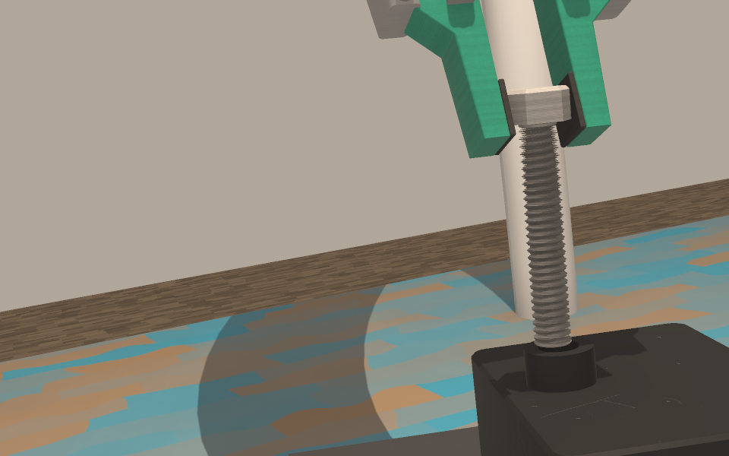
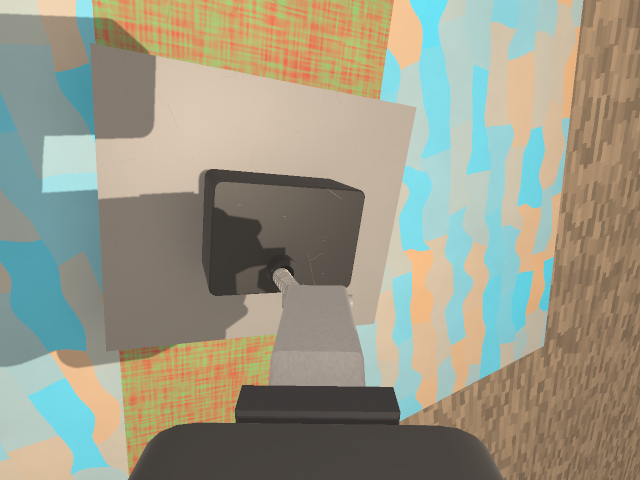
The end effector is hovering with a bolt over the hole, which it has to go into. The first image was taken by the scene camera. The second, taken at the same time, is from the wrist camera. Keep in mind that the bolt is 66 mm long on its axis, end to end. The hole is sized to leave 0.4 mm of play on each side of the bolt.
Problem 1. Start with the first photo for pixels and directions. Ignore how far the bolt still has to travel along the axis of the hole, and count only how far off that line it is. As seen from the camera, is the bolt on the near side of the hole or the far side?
far
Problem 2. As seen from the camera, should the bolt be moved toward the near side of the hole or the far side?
near
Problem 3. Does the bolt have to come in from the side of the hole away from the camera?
Yes
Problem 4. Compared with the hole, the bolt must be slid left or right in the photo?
Right
